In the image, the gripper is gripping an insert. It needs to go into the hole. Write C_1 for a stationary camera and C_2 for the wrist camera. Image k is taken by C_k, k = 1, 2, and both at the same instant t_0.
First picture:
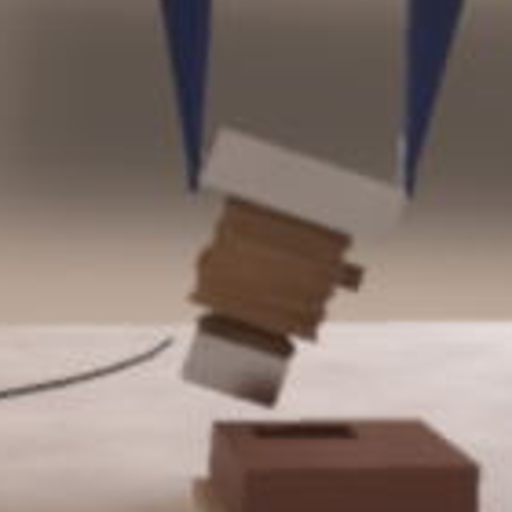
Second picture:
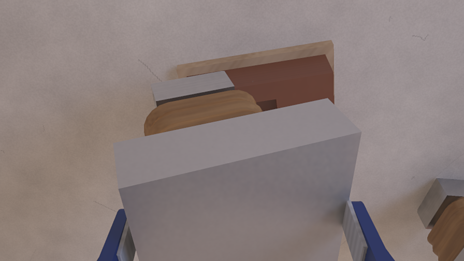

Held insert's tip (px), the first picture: [226, 390]
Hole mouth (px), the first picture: [303, 431]
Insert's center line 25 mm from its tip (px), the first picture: [257, 306]
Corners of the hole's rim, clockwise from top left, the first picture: [247, 425], [346, 424], [361, 438], [258, 439]
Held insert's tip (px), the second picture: [190, 99]
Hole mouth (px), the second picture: [246, 124]
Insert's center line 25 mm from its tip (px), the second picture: [206, 135]
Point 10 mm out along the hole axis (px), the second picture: [247, 138]
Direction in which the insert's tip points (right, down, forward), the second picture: [-0.30, -0.55, 0.78]
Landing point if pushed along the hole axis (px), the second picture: [191, 89]
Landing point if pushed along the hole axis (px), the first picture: [224, 418]
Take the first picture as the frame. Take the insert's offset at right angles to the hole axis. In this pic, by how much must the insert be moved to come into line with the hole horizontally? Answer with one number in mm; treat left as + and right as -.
-23 mm
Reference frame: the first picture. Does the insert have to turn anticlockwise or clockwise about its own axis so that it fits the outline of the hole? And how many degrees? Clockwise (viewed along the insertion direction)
8° anticlockwise
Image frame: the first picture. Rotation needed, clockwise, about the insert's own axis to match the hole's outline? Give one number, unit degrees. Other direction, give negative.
-8
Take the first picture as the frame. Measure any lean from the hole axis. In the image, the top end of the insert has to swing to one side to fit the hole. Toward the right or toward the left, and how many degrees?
Toward the left, 16°
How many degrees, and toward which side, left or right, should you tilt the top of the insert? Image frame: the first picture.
16 degrees, left
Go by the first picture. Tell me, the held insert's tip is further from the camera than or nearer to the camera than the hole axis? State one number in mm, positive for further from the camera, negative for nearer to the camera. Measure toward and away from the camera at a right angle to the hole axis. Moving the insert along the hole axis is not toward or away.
18
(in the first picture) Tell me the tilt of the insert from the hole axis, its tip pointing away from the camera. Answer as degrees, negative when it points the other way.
-2
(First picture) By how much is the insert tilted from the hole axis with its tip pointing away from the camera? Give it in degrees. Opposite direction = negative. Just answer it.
-2
